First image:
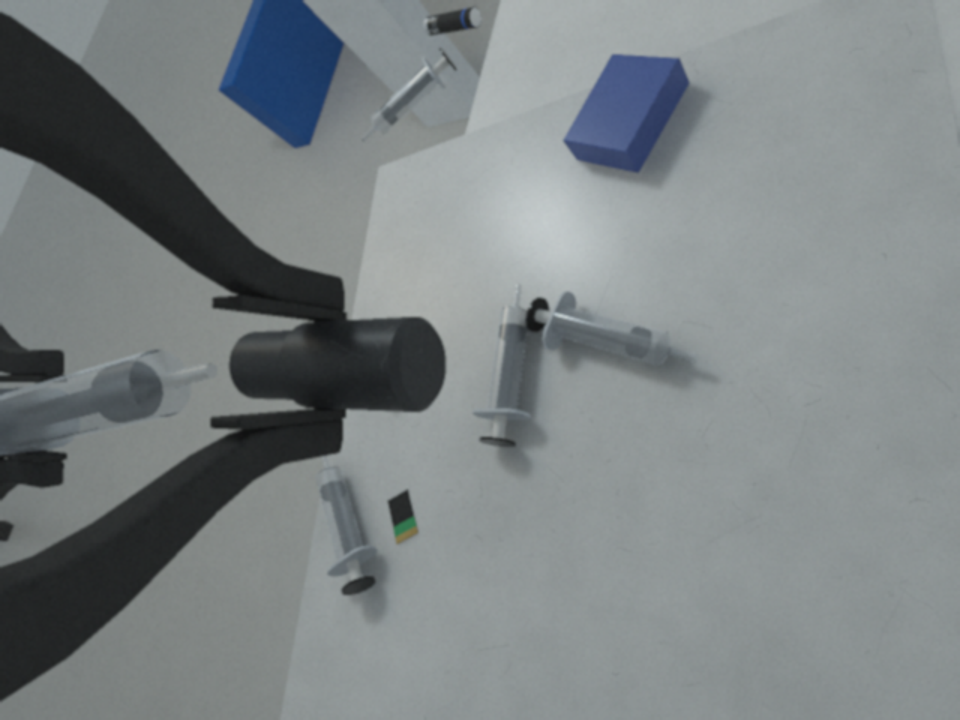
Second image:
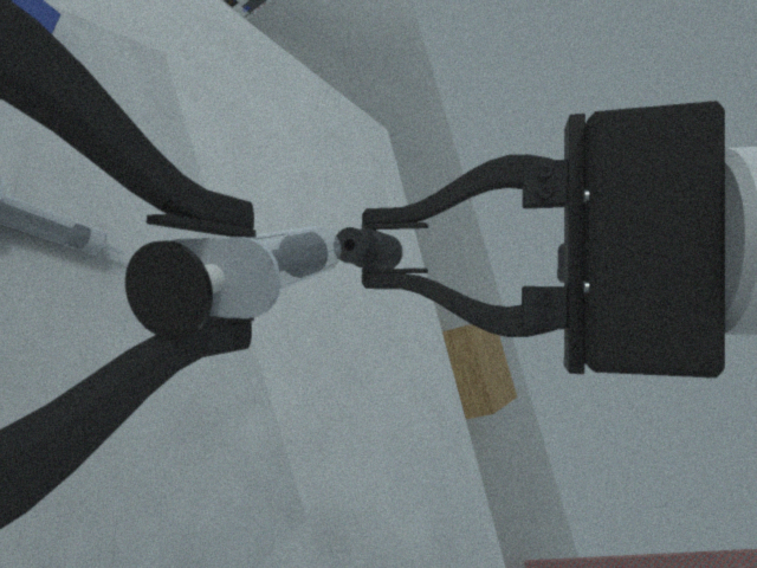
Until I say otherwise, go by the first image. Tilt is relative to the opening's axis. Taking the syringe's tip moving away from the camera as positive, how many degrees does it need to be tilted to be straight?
-5°
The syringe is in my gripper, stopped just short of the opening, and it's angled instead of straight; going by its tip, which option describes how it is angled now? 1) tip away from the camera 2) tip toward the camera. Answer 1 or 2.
1
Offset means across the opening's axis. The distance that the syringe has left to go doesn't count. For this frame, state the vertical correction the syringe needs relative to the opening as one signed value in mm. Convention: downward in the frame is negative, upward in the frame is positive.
+1.1 mm
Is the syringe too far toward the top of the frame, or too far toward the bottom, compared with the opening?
Too far toward the bottom
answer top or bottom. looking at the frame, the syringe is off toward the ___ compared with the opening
bottom
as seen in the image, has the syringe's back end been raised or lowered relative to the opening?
it's been lowered.
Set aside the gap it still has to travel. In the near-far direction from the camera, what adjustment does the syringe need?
Move it farther from the camera.
